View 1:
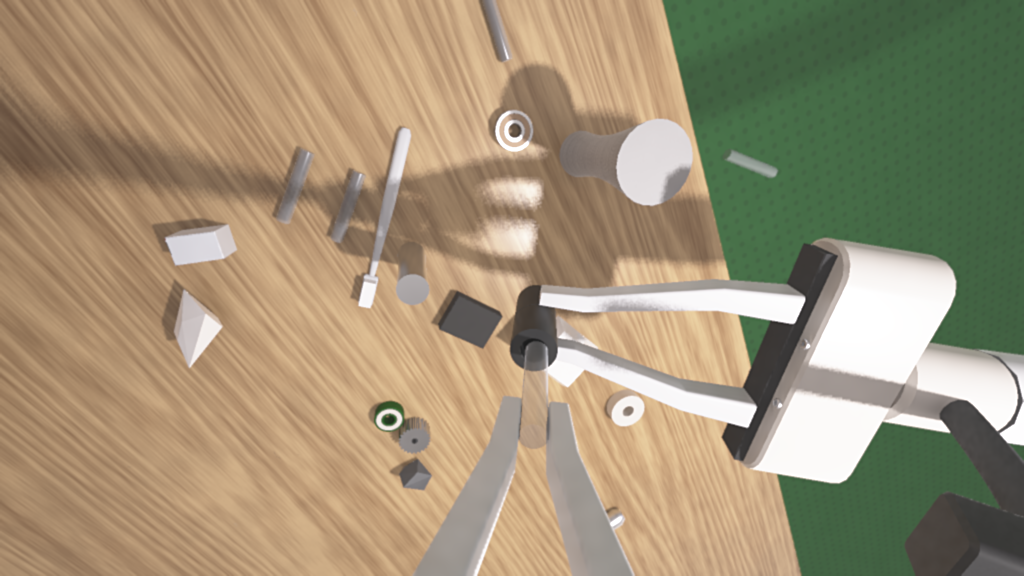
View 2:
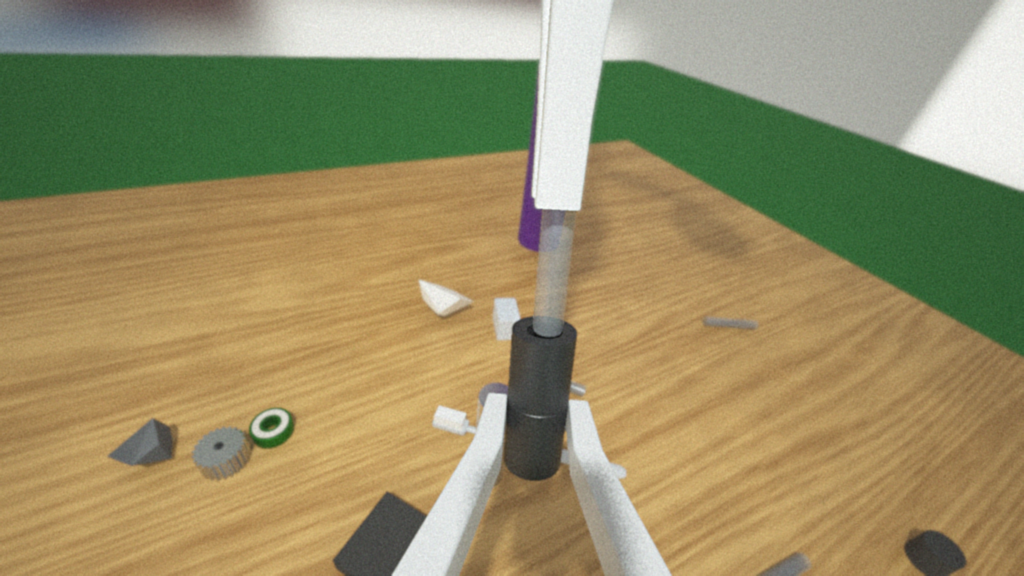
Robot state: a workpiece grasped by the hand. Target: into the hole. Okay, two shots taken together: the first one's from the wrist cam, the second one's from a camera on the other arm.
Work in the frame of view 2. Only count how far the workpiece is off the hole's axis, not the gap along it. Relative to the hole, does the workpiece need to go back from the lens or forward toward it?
Back from the lens, 1.2 mm.
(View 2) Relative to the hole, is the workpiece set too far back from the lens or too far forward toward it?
Too far forward toward the lens, 1.2 mm.
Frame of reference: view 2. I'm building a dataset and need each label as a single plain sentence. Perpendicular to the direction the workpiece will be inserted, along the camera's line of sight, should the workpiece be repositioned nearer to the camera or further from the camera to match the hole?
It should be repositioned further from the camera.
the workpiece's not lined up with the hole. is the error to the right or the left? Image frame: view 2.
to the right
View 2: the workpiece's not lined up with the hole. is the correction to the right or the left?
to the left
